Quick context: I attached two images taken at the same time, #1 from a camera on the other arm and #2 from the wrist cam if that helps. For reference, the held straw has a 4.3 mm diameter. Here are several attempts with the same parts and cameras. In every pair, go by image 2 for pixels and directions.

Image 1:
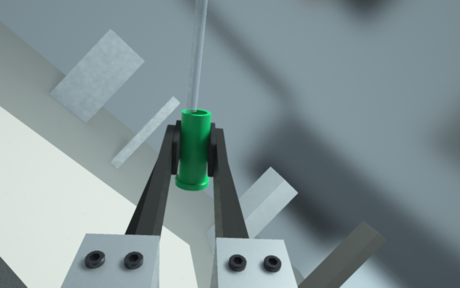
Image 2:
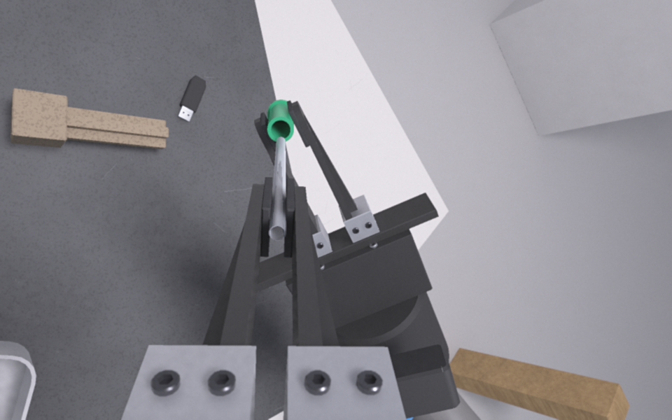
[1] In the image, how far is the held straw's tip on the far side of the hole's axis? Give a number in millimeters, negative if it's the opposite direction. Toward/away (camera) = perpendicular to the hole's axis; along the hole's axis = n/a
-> 5.4
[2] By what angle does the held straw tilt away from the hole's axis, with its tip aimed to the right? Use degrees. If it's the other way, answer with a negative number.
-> -0.1
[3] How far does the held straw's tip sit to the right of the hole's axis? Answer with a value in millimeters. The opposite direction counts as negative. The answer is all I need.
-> 0.3
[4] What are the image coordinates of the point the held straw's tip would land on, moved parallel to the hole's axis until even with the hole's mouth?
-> (280, 140)
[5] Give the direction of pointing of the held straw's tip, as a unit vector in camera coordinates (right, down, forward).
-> [-0.11, -0.35, 0.93]

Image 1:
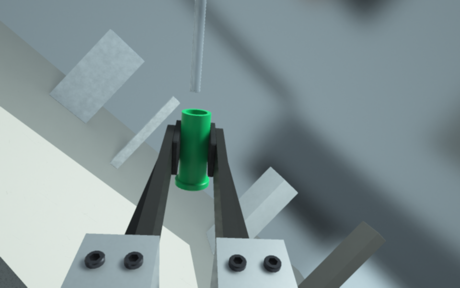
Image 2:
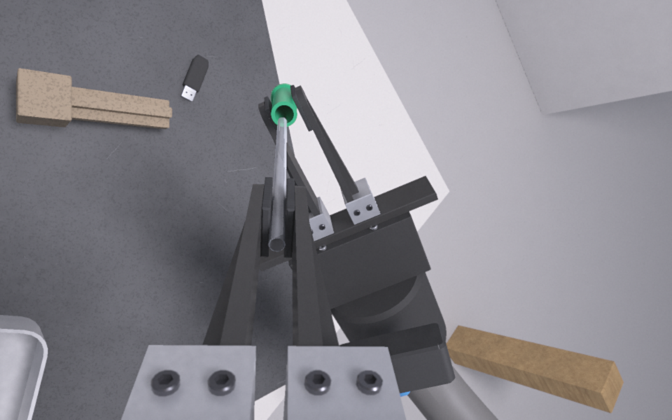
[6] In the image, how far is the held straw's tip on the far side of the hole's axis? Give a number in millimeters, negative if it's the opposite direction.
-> 1.2
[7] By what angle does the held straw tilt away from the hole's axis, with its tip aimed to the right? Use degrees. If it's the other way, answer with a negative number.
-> -0.1
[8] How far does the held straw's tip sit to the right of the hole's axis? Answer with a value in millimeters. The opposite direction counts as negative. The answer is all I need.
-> -0.9
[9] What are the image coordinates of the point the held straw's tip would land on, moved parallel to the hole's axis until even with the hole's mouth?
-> (282, 116)
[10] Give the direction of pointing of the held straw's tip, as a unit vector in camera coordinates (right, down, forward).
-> [-0.09, -0.46, 0.88]

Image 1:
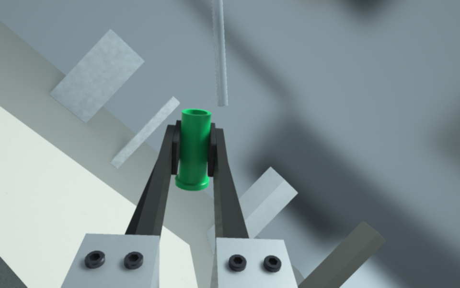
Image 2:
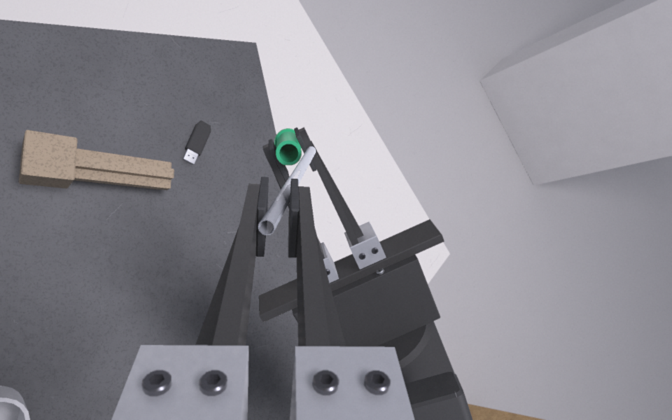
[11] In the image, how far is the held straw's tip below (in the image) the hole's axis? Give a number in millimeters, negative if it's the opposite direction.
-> -1.7
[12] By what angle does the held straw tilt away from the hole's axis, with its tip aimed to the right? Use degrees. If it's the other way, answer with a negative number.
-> 9.1
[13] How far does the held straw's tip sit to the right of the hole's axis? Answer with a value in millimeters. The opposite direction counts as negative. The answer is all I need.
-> 10.9
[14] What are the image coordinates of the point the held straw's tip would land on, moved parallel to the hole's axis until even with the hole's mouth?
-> (310, 149)
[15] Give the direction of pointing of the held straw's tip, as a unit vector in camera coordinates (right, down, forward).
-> [0.05, -0.30, 0.95]

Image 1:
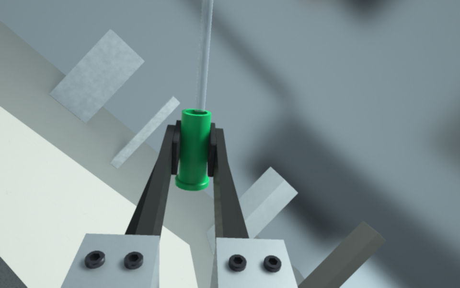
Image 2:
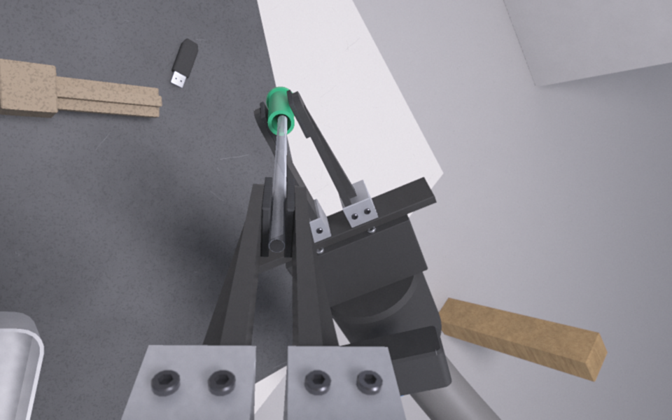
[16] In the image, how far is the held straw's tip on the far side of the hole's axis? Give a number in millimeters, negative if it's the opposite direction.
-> -1.7
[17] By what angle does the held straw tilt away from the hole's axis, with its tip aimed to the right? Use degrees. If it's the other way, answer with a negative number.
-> 1.2
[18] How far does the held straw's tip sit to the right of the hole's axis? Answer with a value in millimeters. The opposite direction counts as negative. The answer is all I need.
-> 0.6
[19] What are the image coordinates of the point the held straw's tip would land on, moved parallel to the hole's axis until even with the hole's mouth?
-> (282, 119)
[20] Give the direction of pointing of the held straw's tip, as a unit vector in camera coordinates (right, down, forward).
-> [-0.09, -0.47, 0.88]

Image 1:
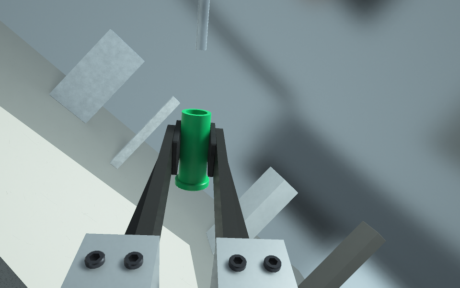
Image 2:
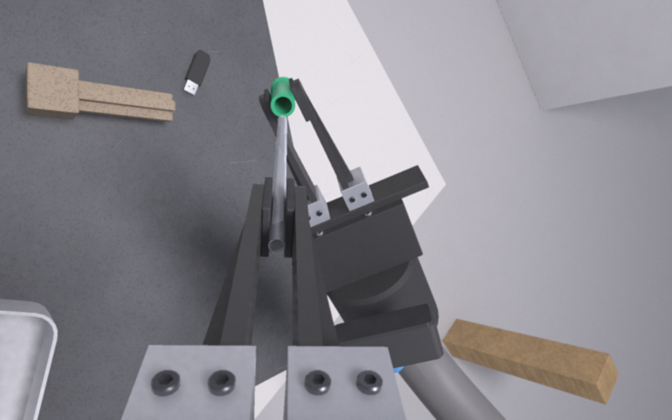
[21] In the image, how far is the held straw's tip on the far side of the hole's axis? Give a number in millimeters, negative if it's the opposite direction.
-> 0.0
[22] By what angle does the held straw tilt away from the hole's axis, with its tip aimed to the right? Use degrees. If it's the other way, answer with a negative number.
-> 0.0
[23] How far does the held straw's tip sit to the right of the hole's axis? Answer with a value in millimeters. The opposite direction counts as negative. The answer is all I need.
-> 0.0
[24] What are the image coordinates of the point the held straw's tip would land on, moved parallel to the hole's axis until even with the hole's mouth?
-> (283, 105)
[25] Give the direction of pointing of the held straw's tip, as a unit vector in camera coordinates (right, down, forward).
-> [-0.09, -0.47, 0.88]

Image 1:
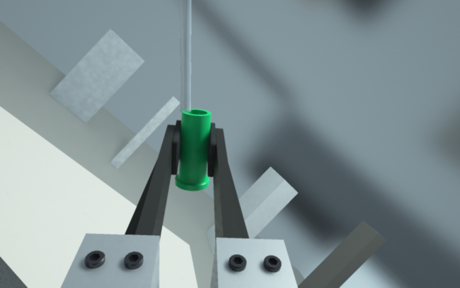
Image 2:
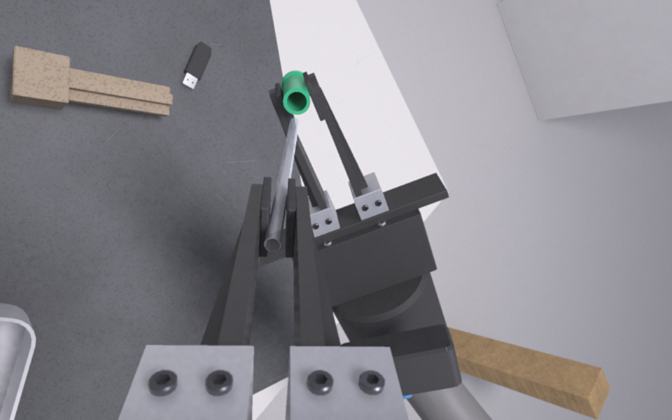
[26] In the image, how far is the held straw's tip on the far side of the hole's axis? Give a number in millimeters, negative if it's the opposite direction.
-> 9.1
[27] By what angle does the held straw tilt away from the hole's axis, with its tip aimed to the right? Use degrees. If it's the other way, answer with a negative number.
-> 3.5
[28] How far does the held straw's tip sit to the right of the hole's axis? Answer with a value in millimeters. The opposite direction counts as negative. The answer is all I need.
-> -1.5
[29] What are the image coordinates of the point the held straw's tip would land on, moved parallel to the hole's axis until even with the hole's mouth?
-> (294, 120)
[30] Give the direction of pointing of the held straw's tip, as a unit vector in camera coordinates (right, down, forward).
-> [-0.03, -0.46, 0.89]
